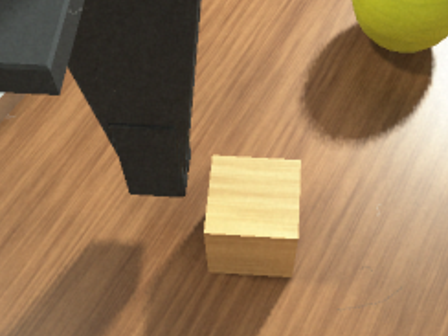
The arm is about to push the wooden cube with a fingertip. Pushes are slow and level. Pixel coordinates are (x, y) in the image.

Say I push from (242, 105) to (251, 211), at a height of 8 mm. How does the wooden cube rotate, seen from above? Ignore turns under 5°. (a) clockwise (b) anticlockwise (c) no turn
c
